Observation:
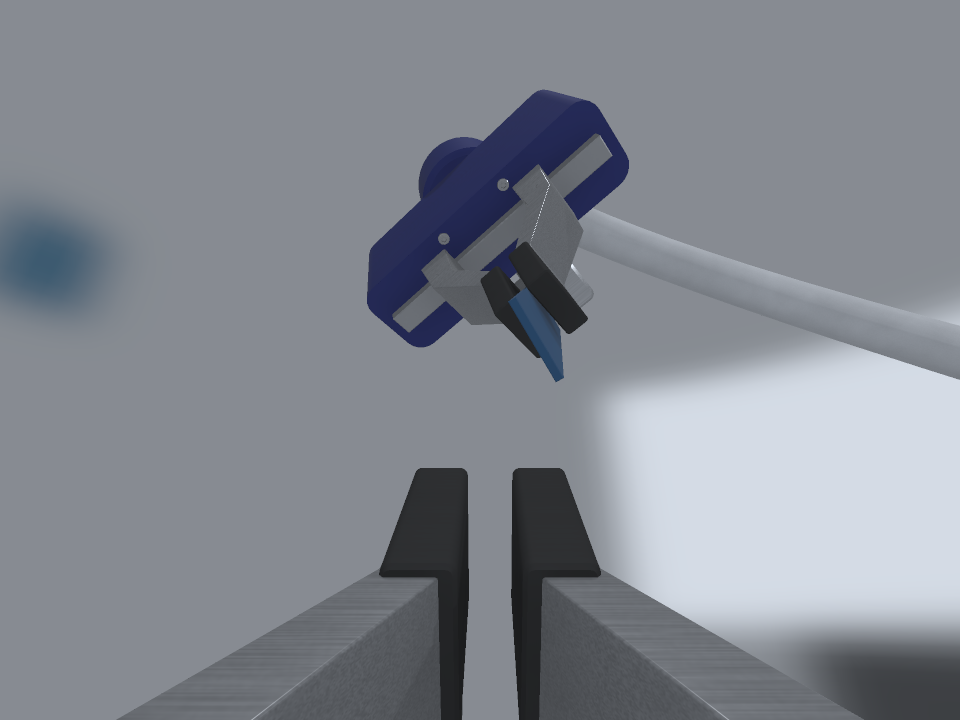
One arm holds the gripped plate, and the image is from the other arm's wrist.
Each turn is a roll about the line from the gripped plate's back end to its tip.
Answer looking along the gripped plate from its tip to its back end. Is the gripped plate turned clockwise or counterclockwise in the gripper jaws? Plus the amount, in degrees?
clockwise, 9.0°
